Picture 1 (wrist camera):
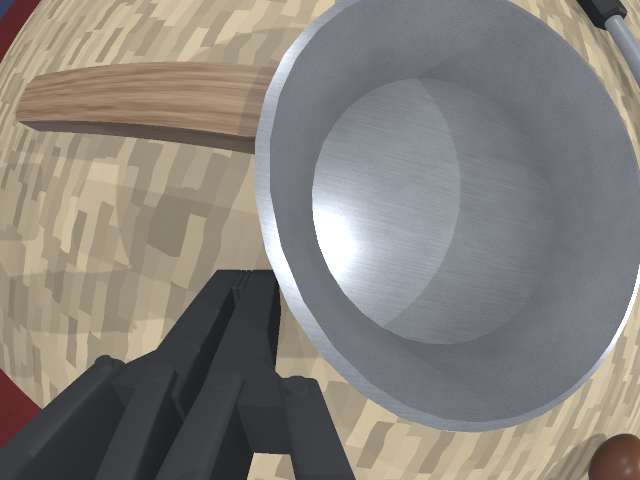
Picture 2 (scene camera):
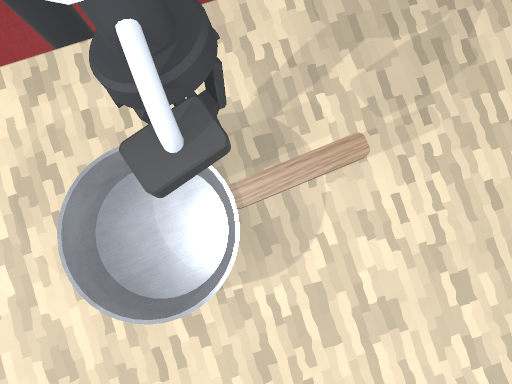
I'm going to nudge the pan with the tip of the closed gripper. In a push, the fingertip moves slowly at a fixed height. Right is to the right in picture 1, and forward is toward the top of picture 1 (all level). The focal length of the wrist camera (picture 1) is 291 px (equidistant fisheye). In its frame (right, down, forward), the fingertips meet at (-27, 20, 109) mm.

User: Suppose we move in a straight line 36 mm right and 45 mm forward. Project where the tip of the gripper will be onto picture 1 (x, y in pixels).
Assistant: (342, 175)

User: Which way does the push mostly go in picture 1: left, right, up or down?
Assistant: up

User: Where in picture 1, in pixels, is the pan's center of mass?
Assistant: (457, 188)

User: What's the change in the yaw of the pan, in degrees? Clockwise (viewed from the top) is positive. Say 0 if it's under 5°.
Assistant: 11

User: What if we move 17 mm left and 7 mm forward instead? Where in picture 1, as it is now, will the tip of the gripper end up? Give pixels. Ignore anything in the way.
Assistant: (207, 272)
